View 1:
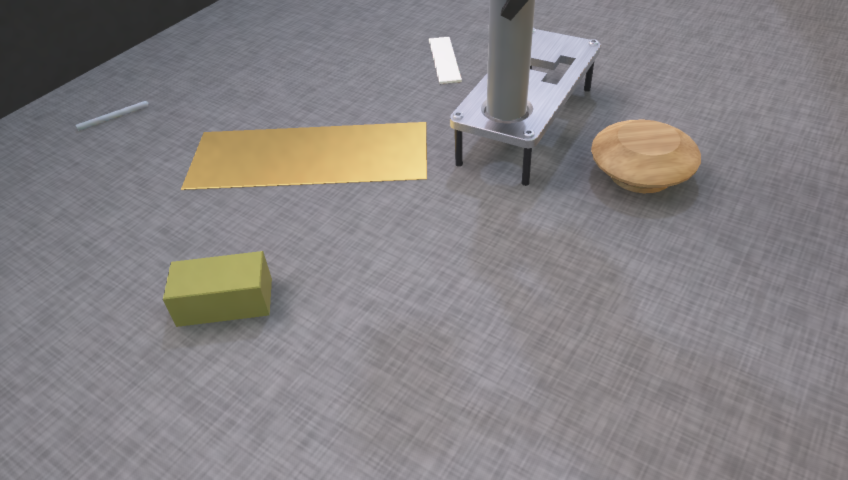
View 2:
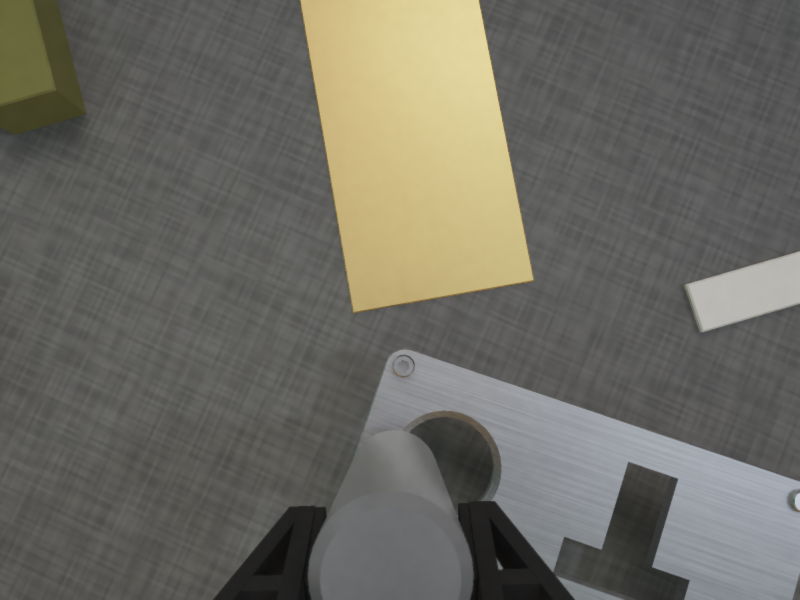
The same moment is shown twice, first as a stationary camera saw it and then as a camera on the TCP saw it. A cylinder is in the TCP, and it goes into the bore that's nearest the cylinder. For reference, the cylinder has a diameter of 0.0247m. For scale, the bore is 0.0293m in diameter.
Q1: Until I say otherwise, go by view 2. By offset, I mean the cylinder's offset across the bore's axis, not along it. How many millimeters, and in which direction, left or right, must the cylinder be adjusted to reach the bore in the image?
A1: 14.8 mm, right
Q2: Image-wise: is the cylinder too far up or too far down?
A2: Too far down
